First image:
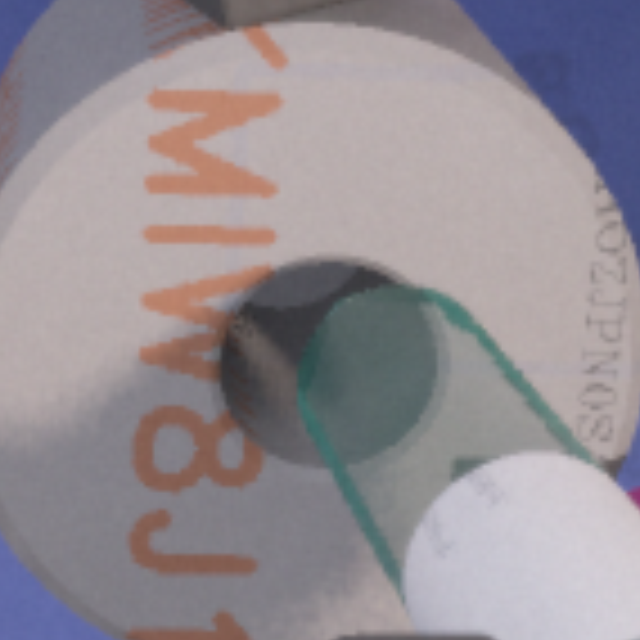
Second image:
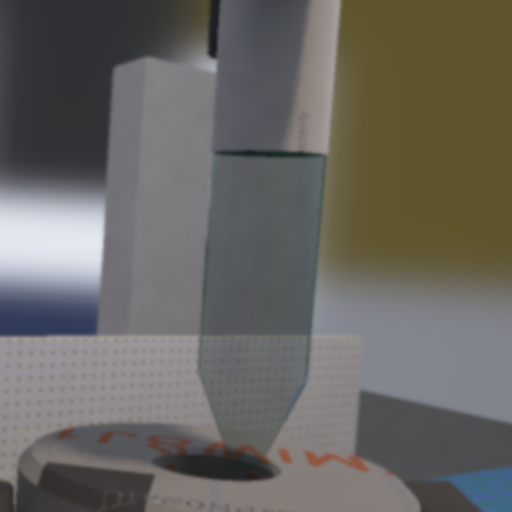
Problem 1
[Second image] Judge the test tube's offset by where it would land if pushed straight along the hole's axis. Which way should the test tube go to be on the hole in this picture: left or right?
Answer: left
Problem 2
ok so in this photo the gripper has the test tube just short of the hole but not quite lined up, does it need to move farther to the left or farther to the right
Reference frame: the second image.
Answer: farther to the left
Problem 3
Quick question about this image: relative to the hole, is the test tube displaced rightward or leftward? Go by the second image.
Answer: It's displaced rightward.
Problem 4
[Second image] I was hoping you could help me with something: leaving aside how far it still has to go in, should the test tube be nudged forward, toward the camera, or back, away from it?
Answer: back
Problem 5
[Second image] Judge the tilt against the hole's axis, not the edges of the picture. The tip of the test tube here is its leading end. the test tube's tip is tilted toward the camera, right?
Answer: no
